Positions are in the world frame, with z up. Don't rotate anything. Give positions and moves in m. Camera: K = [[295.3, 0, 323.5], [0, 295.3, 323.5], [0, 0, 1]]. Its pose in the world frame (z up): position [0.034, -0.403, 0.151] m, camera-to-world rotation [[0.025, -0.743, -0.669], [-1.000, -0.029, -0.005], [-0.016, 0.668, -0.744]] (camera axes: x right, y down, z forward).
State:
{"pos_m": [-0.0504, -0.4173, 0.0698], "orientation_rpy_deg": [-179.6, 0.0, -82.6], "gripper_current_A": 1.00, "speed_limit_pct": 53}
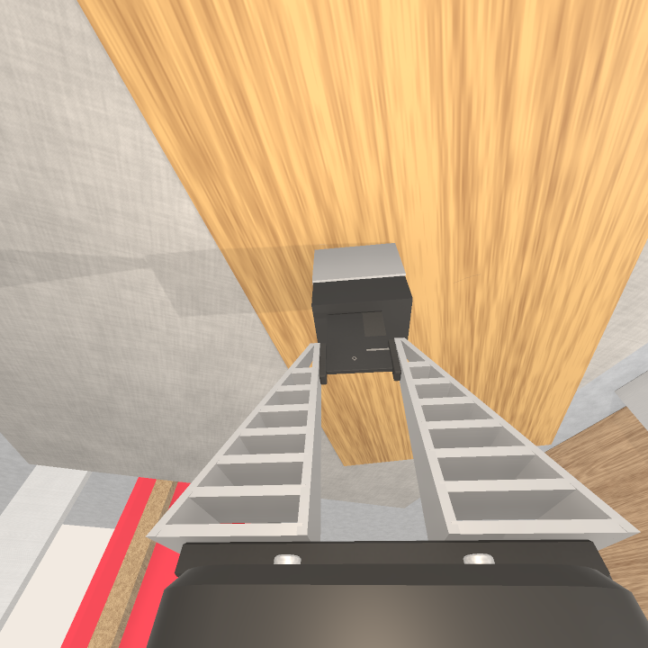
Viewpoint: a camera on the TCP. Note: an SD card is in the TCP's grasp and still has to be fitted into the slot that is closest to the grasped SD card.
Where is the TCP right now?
[-0.0504, -0.4173, 0.0698]

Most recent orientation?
[-179.6, 0.0, -82.6]

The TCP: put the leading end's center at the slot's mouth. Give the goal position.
[-0.0504, -0.4173, 0.0696]
